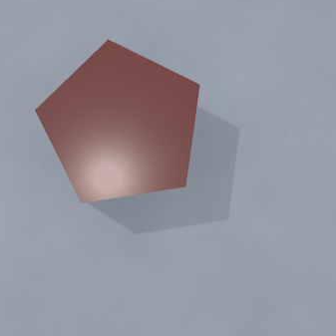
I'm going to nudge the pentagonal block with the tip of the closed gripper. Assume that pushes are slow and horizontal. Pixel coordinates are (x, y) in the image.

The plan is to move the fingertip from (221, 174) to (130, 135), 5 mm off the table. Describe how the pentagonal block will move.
It slides along with almost no turn.
